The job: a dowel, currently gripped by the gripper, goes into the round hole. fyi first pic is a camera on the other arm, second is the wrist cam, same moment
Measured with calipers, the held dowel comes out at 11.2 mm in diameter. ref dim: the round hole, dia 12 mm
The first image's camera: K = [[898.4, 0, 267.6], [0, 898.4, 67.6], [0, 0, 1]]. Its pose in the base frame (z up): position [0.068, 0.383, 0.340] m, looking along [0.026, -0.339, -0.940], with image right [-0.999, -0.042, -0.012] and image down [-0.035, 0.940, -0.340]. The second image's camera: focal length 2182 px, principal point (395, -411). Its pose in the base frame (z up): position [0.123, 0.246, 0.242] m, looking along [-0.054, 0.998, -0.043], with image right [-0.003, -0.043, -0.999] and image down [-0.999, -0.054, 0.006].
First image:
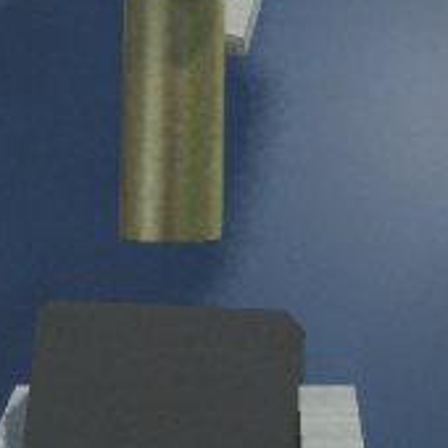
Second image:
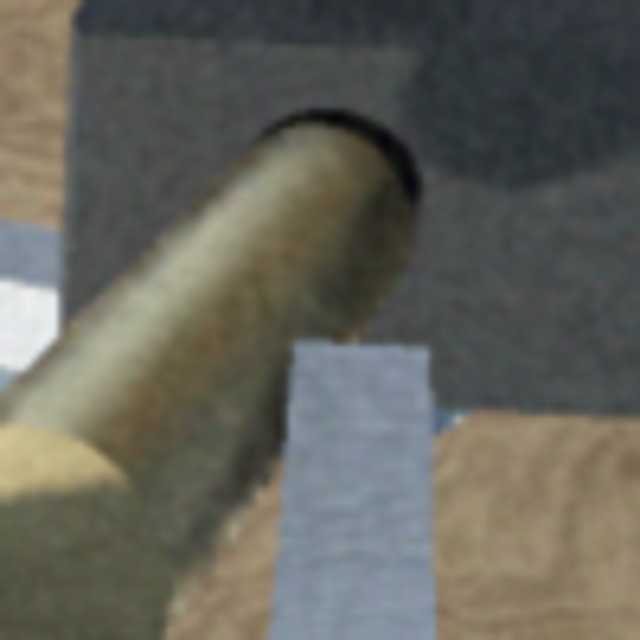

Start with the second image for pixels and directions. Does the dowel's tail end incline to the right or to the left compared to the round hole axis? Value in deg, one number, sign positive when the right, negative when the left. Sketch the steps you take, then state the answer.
Tip at (315, 223)
30 mm back along its center line: (137, 441)
If it were straight, that would be at (293, 465)
The difference has a component of 157.9 px to the left
At about 23.34 px/mm, that's 157.9 / 23.34 = 6.8 mm
Its tail end leans asin(6.8 / 30) = 13° that way, so its tip points to the right
Final answer: -13

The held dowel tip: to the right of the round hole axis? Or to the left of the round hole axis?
Left

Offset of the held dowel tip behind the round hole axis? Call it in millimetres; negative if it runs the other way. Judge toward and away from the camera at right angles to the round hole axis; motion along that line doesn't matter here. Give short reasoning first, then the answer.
The second image: tip at (315, 223), round hole at (327, 206)
The first image: tip at (170, 235), round hole at (181, 312)
Let g be the gap along the axis, d the offset away from the second image's camera, and s the offset to the right in the second image
s ≈ -0.6 mm
In the second image it looks 1.0 mm out along the axis: 0.32 g + 0.95 d + 0.01 s = 1.0
In the first image it looks 8.0 mm out along the axis: 1.0 g + 0.01 d - 0.04 s = 8.0
Solving: g = 8.0 mm, d = -1.6 mm
Final answer: -1.6
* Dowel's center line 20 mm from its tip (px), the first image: (174, 53)
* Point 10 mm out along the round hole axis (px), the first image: (187, 218)
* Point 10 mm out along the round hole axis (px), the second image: (323, 266)
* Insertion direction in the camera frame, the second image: [0.00, -0.05, 1.00]
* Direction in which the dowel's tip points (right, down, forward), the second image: [0.22, -0.03, 0.98]
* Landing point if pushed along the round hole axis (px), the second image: (319, 178)
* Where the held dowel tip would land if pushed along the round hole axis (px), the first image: (164, 311)

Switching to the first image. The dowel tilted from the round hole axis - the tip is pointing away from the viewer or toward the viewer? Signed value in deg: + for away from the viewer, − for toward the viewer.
13

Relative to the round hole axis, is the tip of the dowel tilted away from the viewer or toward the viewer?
Away
